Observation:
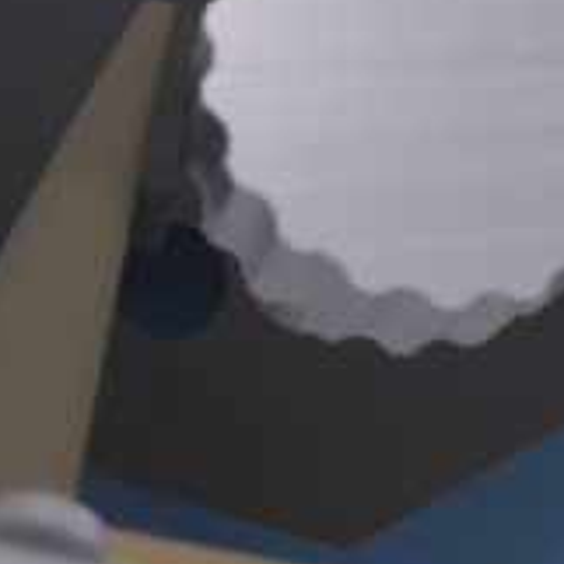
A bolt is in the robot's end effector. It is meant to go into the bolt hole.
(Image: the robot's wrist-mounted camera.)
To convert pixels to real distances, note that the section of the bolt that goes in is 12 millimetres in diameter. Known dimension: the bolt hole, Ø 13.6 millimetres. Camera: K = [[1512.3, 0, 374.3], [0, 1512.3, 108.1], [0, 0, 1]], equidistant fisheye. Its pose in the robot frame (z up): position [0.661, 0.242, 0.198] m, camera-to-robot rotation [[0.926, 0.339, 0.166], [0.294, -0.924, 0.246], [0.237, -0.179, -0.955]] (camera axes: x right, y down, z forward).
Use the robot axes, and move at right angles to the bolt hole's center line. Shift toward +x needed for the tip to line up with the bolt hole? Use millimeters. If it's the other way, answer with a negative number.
-7.2

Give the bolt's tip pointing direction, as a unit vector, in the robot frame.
[0.06, -0.20, -0.98]

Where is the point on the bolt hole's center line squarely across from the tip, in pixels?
(229, 240)

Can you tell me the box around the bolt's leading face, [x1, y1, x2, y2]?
[242, 202, 377, 333]

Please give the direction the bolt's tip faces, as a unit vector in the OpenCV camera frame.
[-0.23, 0.38, 0.90]

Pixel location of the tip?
(310, 267)

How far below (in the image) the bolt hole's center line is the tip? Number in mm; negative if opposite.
+2.1

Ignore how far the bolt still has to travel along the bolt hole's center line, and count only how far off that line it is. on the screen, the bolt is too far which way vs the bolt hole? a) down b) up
a

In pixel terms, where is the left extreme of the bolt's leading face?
(242, 265)

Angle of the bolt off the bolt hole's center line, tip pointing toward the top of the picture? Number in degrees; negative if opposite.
-12.0

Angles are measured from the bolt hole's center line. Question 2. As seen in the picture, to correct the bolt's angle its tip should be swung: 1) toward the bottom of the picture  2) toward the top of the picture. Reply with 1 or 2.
2

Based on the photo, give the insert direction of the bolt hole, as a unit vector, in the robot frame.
[0.00, 0.00, -1.00]

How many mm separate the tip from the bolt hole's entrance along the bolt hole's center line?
Can't tell exactly when looking along the axis: about 42 to 60 mm. A look from the side would settle it.

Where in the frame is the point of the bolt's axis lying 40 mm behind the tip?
(440, 76)

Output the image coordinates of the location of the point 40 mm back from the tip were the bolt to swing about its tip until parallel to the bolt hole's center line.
(445, 213)

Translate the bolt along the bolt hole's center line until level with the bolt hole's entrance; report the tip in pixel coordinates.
(228, 299)

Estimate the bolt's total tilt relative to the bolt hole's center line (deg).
12.0°
